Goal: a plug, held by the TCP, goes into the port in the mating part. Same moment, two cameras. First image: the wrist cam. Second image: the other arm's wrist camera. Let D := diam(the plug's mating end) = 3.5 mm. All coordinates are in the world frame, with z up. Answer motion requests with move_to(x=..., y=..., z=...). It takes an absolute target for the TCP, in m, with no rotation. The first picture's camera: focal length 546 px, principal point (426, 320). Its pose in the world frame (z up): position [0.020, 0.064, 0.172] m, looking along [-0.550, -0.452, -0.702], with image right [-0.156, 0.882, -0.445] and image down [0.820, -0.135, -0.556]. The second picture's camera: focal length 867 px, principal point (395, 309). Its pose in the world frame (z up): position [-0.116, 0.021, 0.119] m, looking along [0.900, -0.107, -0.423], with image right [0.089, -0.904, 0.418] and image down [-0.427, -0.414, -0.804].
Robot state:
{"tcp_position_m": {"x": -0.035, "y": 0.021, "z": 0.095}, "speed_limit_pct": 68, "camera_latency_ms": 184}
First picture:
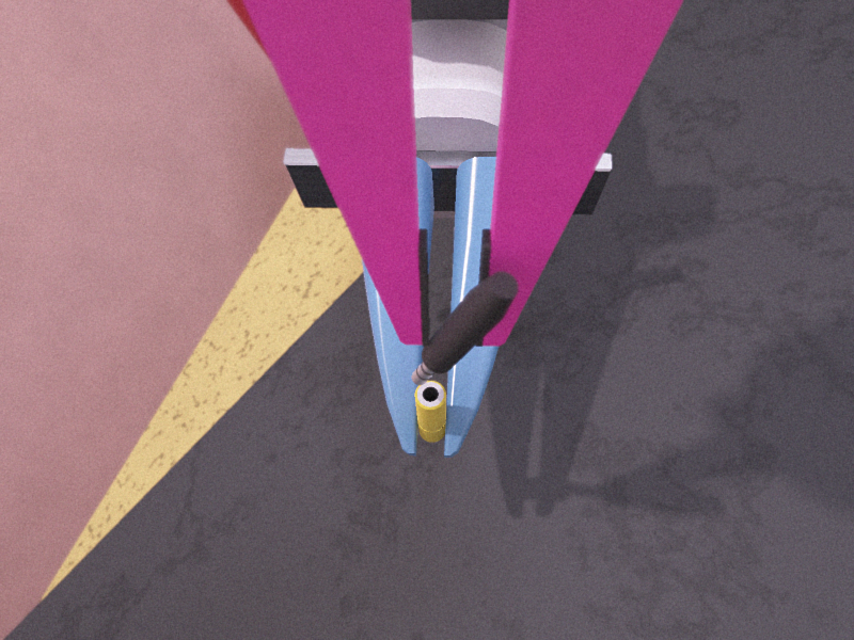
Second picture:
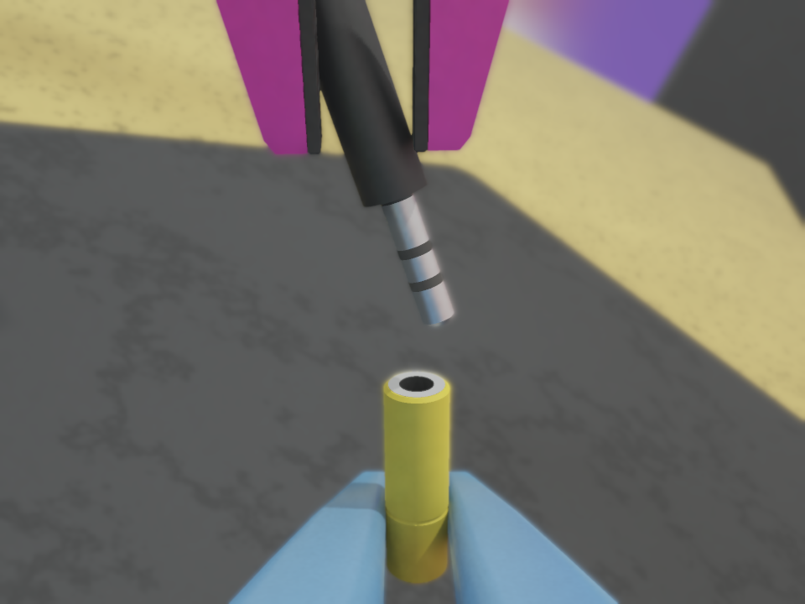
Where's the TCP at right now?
{"x": -0.035, "y": 0.021, "z": 0.095}
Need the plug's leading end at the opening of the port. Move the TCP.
move_to(x=-0.035, y=0.020, z=0.087)
